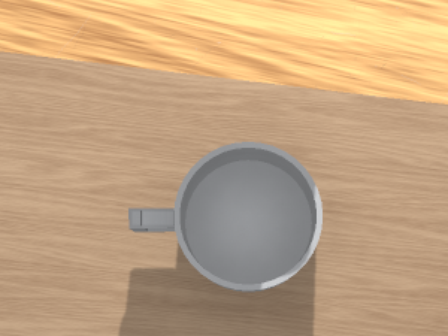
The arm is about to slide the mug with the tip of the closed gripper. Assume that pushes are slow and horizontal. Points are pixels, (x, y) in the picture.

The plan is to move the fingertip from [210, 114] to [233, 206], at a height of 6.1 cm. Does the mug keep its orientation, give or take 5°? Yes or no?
Yes
